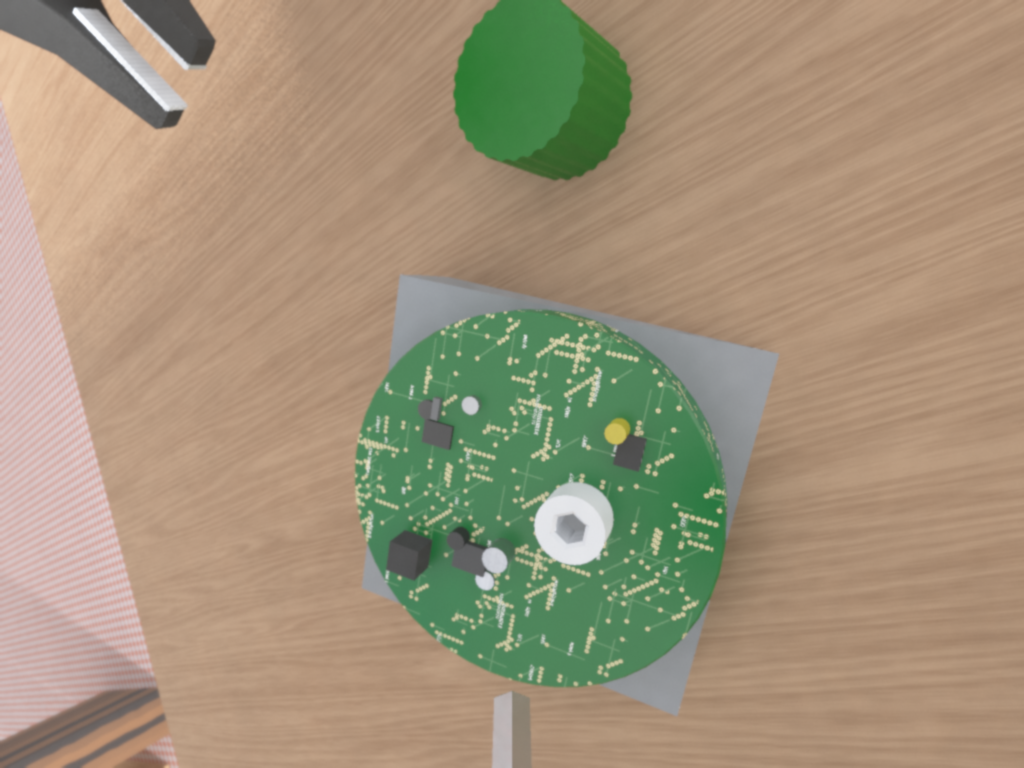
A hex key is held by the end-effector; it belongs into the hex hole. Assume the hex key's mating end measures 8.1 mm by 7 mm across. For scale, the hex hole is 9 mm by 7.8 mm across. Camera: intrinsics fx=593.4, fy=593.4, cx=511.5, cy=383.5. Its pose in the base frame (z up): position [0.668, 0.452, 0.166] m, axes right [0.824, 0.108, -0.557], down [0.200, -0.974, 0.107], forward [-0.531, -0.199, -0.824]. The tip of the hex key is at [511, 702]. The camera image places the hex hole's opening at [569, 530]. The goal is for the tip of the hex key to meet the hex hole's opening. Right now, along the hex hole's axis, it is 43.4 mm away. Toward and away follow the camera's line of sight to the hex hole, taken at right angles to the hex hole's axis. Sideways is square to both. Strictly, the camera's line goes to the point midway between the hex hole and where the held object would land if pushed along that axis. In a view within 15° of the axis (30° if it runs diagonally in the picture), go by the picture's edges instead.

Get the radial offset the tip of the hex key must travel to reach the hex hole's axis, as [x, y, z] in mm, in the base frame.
[-2.2, 18.0, 0.8]

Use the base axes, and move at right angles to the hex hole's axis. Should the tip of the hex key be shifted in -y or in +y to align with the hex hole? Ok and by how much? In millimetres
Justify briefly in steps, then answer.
Move right ≈ -8.5 mm, along [0.91, -0.35, -0.22]
Move away from the camera ≈ -16.0 mm, along [-0.34, -0.94, 0.07]
y: -8.5 × -0.35 + -16.0 × -0.94 = 18.0 mm
Answer: 18.0 mm +y

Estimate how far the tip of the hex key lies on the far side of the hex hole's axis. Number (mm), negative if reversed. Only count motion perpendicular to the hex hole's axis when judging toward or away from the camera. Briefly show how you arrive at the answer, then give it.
Tip at [511, 702], hex hole at [569, 530]
Gap along the axis ≈ 43.4 mm
Pushed straight in, it lands at [569, 594]
Its miss has a component of 53.6 px away from the camera
Scale that way ≈ 3.34 px/mm
Offset = 53.6 / 3.34 = 16.0 mm
Answer: 16.0

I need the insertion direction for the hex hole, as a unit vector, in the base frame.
[-0.23, 0.02, -0.97]

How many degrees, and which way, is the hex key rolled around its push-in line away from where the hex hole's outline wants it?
7° counterclockwise.

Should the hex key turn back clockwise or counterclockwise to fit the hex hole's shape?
clockwise

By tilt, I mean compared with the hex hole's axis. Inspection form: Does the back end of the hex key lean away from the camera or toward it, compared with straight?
The back end leans 7° away from the camera.

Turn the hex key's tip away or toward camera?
away

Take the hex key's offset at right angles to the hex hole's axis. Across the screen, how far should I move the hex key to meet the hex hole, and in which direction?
8.5 mm to the left
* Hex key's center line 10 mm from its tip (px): [511, 752]
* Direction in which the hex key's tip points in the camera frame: [0.00, -0.45, 0.89]
